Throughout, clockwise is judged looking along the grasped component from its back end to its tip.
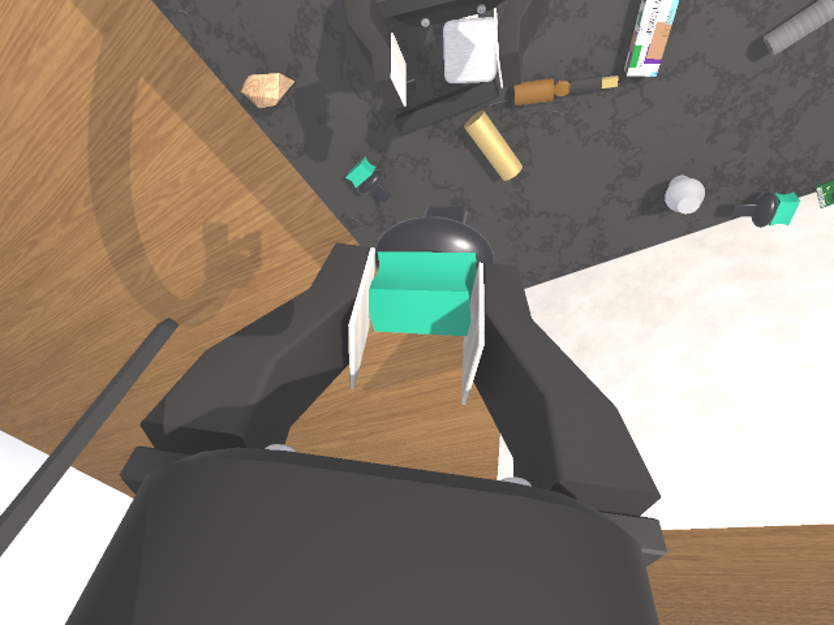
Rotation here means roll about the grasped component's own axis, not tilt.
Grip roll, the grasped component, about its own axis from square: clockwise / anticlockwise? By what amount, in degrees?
Anticlockwise, 13.5°

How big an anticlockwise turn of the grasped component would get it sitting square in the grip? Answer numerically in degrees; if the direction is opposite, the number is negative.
-13.5
